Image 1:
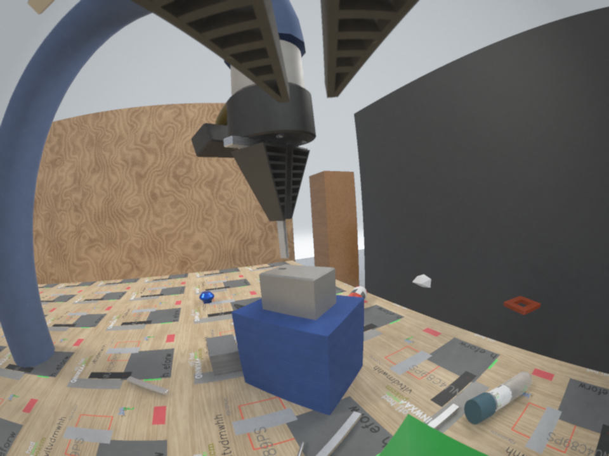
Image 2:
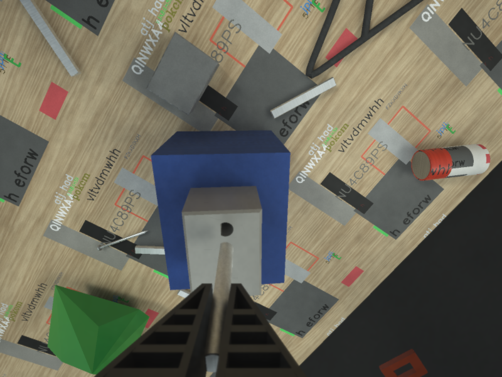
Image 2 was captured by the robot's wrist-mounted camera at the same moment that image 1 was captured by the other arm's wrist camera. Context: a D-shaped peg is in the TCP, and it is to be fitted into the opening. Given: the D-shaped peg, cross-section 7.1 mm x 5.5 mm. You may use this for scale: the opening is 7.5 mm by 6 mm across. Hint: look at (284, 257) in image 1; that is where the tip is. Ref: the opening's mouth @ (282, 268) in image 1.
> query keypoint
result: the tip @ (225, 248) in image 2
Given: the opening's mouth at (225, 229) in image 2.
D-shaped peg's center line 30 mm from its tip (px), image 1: (281, 222)
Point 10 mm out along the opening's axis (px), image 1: (281, 257)
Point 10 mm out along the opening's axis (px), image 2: (225, 241)
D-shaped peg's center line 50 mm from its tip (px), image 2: (214, 353)
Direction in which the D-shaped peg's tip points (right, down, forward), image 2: [-0.05, -0.37, 0.93]
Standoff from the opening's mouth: 9.8 mm
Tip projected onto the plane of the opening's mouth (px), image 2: (225, 236)
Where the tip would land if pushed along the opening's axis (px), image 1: (285, 269)
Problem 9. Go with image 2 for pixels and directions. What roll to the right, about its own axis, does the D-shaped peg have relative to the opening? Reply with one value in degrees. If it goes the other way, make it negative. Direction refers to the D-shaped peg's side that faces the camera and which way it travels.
0
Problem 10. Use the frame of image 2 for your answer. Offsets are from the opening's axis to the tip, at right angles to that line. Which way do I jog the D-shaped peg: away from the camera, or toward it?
toward
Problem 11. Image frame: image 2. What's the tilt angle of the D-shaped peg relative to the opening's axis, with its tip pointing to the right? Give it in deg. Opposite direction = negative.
3
